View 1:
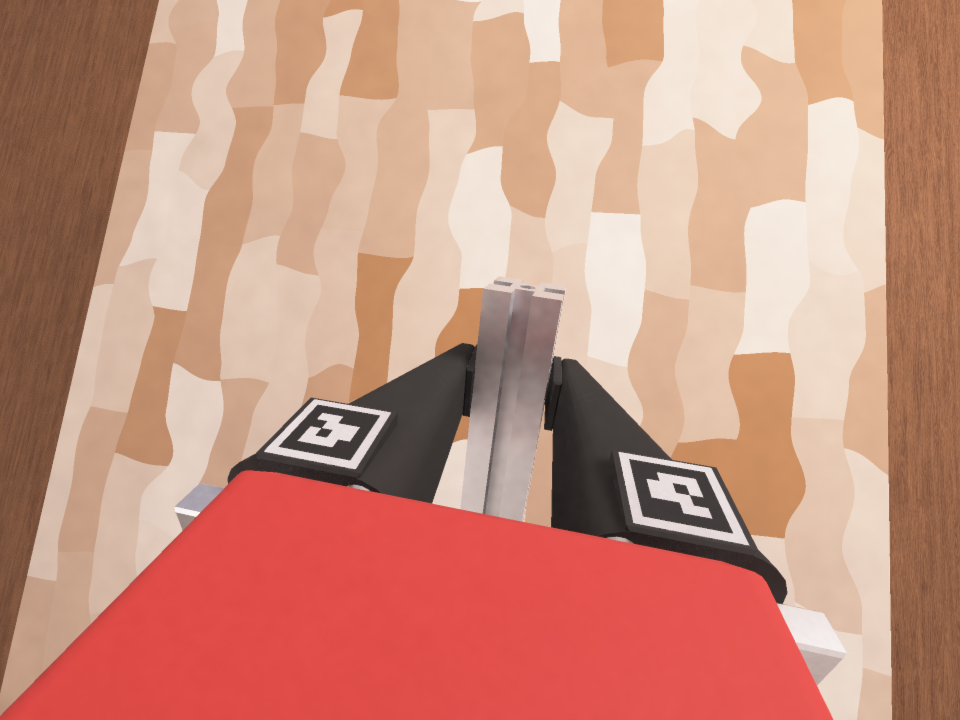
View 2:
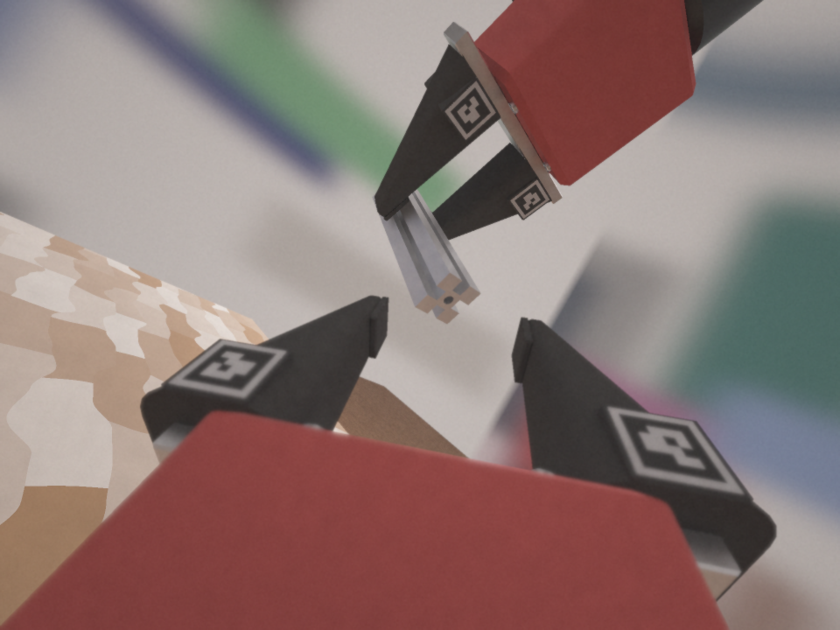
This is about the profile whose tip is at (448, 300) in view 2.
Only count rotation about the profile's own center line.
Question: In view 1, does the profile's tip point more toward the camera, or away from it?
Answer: Away
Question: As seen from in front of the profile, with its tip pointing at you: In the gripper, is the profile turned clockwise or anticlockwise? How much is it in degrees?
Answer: Anticlockwise, 5°
